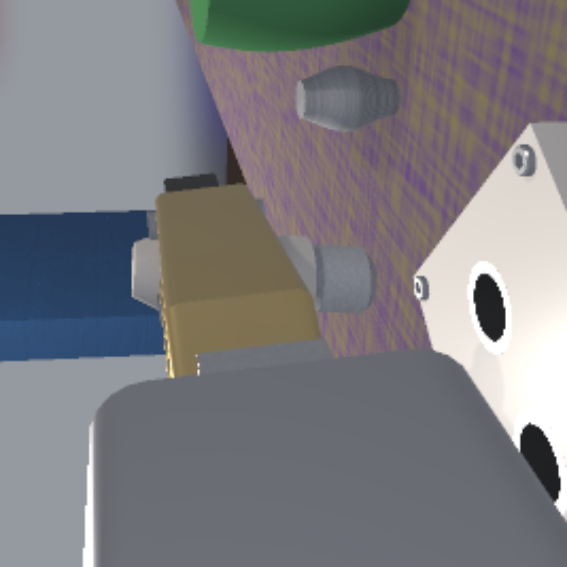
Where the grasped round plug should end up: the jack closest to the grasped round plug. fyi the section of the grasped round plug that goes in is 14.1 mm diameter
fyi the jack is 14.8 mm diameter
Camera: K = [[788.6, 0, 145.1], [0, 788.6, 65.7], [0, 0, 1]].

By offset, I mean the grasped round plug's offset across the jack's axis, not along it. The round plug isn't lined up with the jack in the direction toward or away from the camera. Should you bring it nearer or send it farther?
Farther
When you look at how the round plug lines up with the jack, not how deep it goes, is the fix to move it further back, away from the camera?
Yes
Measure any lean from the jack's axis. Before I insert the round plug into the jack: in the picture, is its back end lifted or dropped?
Lifted
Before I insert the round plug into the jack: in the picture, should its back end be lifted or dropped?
Dropped
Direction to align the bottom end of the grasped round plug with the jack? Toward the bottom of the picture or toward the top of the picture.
down
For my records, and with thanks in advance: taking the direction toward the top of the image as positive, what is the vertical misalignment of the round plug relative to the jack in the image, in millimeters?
+7 mm
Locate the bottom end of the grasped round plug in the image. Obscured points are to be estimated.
(369, 280)
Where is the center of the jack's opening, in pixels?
(489, 306)
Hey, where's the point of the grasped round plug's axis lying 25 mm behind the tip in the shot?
(255, 274)
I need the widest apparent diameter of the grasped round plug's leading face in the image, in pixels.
47
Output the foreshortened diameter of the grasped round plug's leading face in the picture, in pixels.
16
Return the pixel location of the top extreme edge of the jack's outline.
(484, 273)
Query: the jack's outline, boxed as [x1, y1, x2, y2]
[473, 273, 506, 341]
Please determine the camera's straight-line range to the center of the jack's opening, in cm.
20.2 cm
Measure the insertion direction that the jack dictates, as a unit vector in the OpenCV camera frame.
[1.00, -0.02, 0.05]
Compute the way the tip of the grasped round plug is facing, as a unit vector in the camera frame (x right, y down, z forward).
[1.00, 0.06, 0.06]
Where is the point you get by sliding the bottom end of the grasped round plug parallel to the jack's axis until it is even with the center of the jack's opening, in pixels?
(501, 275)
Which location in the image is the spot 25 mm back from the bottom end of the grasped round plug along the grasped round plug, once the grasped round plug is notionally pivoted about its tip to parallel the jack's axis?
(254, 284)
